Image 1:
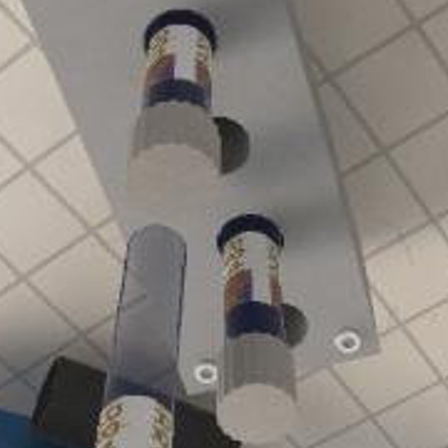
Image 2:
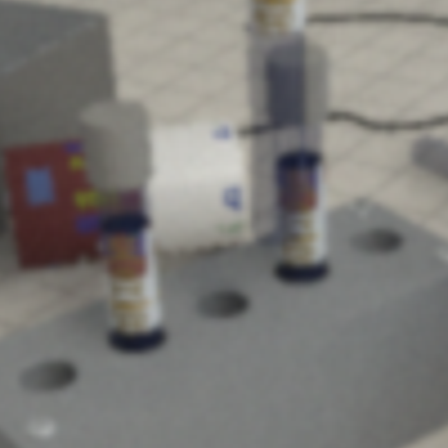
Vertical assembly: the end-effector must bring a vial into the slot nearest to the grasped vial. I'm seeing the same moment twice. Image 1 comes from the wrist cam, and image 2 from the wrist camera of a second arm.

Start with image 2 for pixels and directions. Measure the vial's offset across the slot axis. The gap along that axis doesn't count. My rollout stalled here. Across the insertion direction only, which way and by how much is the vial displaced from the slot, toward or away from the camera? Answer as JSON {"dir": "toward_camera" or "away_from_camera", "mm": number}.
{"dir": "toward_camera", "mm": 6}

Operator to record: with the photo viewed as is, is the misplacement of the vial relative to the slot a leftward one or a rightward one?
Rightward

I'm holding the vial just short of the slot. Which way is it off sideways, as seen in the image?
Right.

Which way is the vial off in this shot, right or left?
It's off to the right.
